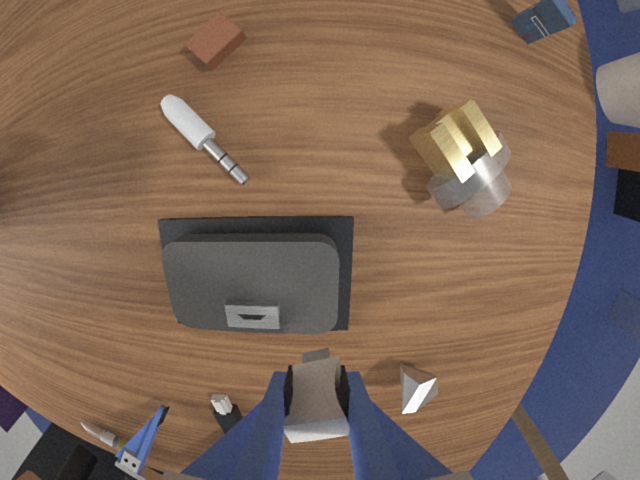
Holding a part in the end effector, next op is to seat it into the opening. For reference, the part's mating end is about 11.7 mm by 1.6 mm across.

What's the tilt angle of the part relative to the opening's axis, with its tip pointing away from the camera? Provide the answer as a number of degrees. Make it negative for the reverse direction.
1
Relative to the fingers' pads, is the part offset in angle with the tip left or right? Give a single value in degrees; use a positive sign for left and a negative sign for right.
0
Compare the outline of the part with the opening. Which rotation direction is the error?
Counterclockwise
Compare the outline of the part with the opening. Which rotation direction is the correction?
Clockwise
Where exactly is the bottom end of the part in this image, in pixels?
(316, 351)
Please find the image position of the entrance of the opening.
(251, 317)
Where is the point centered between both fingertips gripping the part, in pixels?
(316, 383)
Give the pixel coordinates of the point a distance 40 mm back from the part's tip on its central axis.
(316, 426)
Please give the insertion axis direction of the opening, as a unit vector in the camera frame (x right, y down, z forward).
[0.00, -0.29, 0.96]
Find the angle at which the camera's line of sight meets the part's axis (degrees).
39°
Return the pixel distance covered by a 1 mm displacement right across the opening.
2.0
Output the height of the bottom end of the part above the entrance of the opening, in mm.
20.3 mm
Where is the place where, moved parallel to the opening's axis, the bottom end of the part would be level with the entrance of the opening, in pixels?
(316, 325)
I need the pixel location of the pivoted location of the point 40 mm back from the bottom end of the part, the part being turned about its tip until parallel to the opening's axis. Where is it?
(316, 427)
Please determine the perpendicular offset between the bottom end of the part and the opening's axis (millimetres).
32.1 mm
